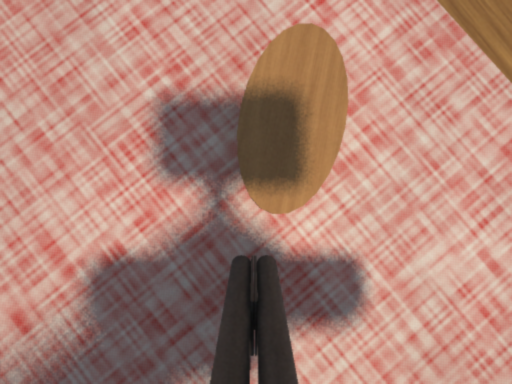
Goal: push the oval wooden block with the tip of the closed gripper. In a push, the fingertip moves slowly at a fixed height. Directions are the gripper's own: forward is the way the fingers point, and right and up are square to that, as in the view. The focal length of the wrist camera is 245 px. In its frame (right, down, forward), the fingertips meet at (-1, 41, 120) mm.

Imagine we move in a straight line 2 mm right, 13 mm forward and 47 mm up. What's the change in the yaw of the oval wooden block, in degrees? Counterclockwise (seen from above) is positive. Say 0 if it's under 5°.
-7
